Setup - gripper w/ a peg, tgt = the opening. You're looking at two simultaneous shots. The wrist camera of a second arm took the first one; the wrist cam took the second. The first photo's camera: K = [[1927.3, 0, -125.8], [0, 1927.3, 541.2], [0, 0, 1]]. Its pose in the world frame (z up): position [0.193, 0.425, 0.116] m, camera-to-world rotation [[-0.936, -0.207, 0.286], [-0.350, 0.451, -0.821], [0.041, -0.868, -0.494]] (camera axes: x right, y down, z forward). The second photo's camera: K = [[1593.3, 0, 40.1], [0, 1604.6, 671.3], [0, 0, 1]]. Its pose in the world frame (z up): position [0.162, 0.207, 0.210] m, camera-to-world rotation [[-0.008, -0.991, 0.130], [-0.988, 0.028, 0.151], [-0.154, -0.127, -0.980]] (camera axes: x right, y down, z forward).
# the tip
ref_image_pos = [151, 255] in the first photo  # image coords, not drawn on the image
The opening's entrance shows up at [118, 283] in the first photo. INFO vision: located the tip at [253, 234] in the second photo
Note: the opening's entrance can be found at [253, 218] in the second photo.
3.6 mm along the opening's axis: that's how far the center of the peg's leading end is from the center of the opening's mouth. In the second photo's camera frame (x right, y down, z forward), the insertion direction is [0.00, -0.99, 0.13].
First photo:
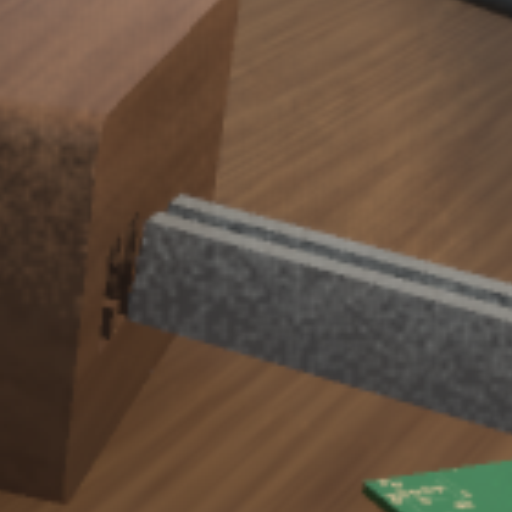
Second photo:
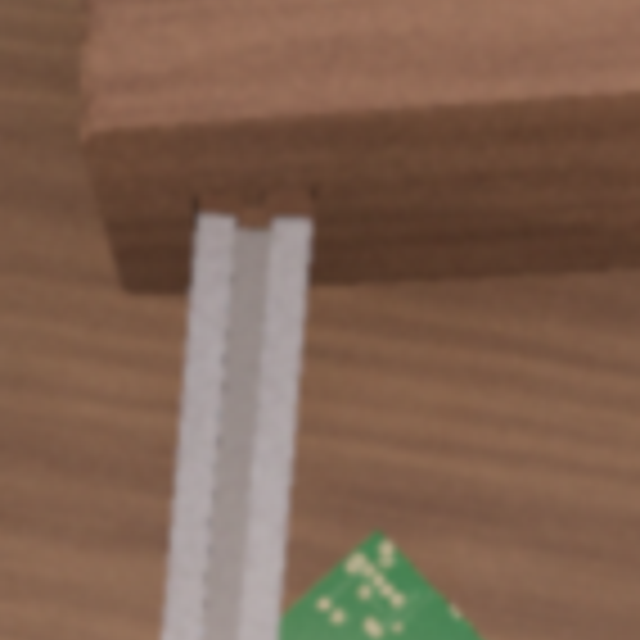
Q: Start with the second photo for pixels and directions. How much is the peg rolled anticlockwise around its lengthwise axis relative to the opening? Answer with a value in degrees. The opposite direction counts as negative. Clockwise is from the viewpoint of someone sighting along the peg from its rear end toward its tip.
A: -2

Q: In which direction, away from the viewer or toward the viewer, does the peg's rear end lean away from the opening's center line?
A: away

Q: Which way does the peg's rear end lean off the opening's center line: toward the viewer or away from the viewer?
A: away

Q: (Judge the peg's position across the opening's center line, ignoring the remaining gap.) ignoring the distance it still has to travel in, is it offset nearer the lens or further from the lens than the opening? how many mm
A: nearer the lens, 4.1 mm

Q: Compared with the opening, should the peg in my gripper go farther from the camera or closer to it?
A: It should go farther from the camera.

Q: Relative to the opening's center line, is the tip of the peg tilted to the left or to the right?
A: right

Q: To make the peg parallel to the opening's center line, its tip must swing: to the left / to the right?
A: left

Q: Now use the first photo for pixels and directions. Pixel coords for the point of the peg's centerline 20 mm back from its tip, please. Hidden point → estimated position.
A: [313, 301]

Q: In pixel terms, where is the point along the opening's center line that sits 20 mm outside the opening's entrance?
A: [283, 312]

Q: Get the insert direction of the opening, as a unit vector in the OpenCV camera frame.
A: [-0.93, -0.21, 0.29]

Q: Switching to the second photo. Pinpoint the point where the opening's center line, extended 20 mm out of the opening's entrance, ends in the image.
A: [256, 384]

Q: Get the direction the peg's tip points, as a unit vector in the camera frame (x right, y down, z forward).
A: [0.09, -1.00, 0.04]

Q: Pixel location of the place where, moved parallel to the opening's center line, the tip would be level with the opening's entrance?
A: [253, 203]

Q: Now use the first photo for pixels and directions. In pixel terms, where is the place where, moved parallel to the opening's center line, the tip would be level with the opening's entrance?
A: [122, 250]
